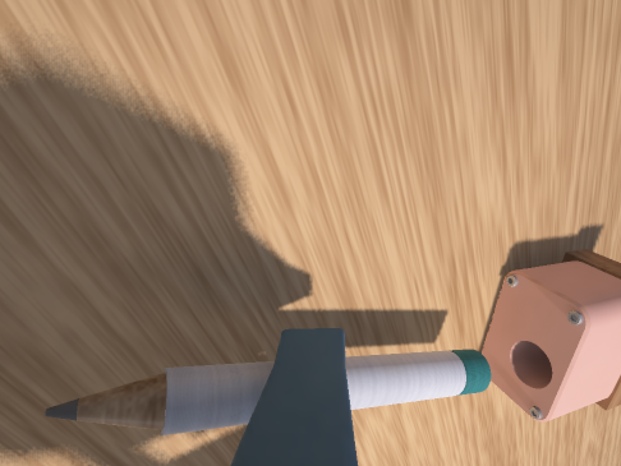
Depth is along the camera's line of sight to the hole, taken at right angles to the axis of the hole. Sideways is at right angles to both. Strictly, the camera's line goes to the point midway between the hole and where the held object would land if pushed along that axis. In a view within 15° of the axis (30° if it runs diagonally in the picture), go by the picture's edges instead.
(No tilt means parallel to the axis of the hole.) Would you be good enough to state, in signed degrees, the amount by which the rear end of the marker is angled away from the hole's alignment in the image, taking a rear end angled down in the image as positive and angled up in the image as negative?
-7°

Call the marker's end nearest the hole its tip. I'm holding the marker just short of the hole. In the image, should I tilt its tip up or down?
Up

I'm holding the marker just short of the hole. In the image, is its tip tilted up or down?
Down

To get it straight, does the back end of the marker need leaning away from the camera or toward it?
Away from the camera

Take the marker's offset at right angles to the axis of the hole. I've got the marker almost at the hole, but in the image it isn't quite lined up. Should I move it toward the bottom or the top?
bottom

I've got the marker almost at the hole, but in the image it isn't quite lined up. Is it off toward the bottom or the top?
top

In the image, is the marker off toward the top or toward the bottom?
Top
